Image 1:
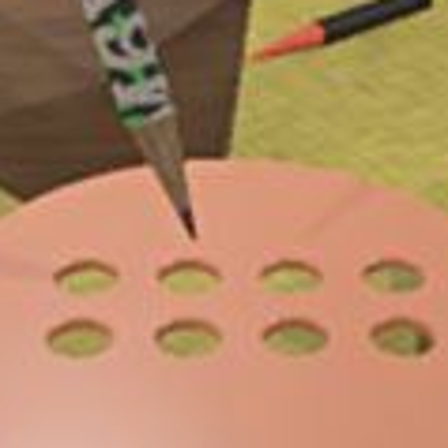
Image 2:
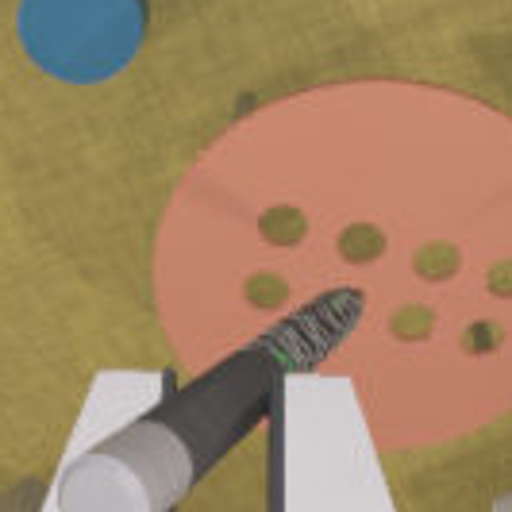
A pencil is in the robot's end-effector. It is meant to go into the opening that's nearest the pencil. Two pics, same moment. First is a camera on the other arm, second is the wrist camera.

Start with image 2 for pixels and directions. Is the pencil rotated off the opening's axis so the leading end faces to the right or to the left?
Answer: right
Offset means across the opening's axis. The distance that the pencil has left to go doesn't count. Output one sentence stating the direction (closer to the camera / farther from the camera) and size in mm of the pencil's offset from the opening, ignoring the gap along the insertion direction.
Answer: The pencil is 5 mm farther from the camera.
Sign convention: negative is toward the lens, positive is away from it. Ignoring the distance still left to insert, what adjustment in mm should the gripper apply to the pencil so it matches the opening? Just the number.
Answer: -5
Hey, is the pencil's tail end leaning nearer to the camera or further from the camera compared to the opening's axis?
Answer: nearer
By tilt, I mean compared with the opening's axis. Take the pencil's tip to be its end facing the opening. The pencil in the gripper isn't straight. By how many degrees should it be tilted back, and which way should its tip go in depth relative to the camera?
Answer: 25.9°, tip toward the camera
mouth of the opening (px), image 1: [189, 275]
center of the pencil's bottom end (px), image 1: [194, 239]
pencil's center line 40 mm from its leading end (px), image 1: [111, 9]
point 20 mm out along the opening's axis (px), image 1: [187, 174]
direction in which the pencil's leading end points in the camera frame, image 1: [0.33, 0.93, 0.14]
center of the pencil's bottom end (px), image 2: [362, 291]
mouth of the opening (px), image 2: [361, 245]
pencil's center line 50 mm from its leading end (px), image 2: [303, 339]
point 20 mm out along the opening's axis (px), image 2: [365, 297]
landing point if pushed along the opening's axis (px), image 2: [360, 265]
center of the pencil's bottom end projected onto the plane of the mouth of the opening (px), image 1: [195, 292]
